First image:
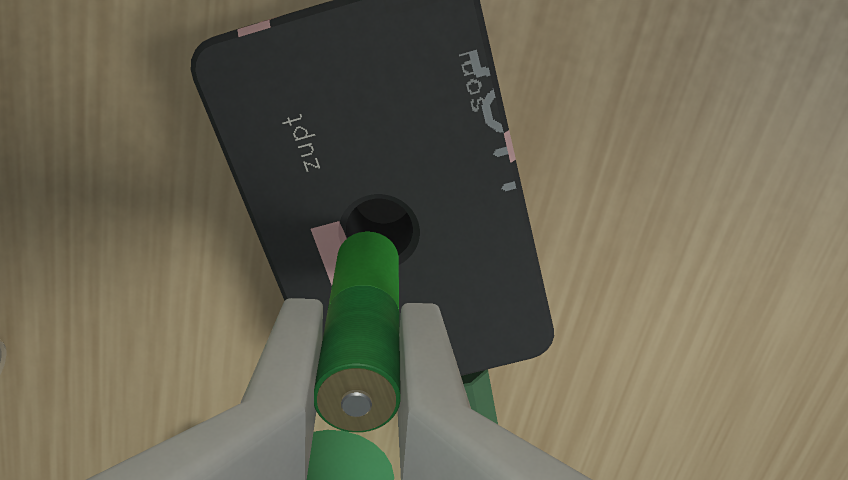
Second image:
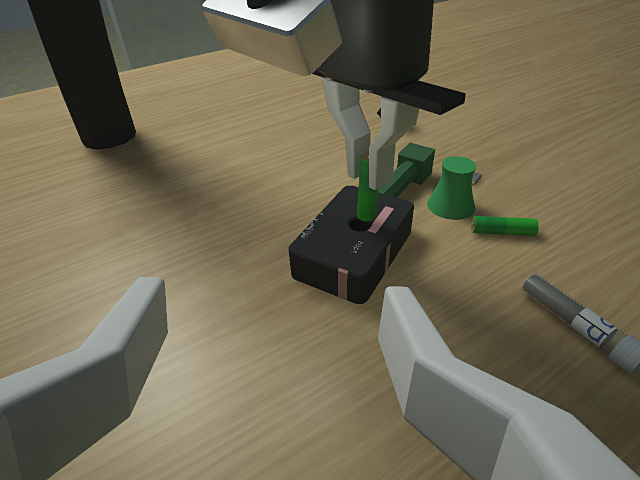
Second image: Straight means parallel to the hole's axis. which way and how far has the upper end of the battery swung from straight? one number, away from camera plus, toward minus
+3°
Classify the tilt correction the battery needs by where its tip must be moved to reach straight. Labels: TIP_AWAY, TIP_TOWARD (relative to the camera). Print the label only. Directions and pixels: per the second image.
TIP_AWAY
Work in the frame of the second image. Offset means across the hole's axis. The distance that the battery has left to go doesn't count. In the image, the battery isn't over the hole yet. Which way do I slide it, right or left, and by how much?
Left, 4.6 mm
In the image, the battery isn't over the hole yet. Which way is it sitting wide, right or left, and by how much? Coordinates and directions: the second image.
Right, 4.6 mm
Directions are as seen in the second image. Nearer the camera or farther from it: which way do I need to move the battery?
Nearer the camera.
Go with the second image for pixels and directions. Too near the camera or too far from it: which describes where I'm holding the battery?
Too far from it.
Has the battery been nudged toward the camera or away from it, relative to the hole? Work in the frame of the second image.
Away from it
